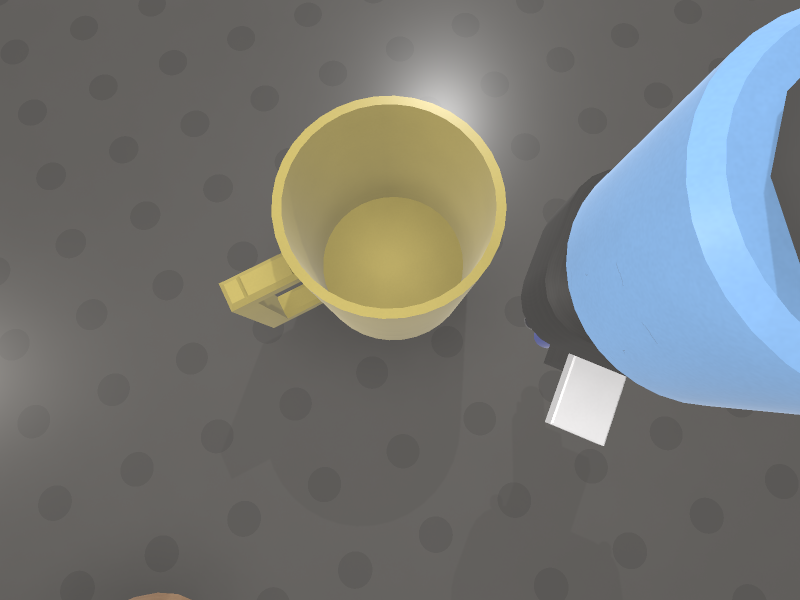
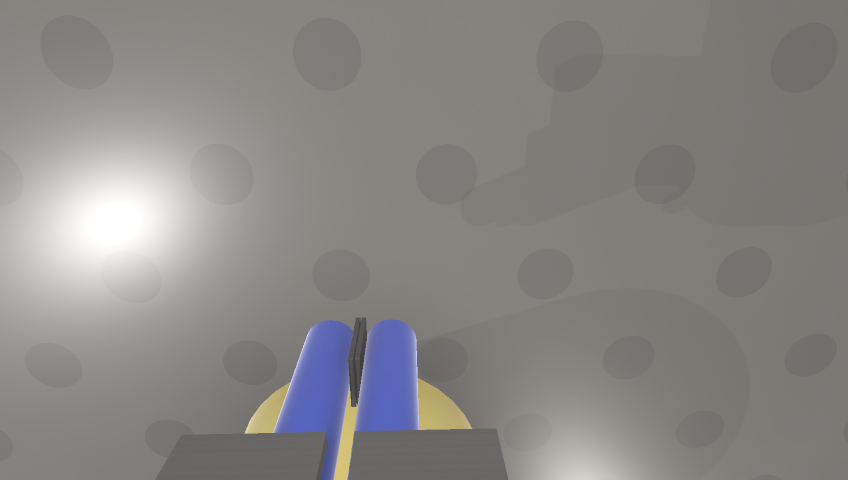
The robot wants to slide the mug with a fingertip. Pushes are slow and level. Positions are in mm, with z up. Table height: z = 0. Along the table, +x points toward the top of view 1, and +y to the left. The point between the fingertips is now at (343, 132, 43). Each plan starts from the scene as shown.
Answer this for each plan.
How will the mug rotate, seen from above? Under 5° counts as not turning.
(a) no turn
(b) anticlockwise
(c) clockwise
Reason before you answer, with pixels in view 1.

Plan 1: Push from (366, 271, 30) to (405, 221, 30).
Center of mass: (380, 250)
Path: (248, 278) to (354, 202)
Looking along the push, its line passes 30 mm left of the center of mass.
Pushing on the left turns it clockwise.
Answer: c

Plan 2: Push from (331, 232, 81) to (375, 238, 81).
Center of mass: (380, 250)
Path: (305, 346) to (294, 227)
Looking along the push, its line passes 30 mm left of the center of mass.
Pushing on the left turns it clockwise.
Answer: c
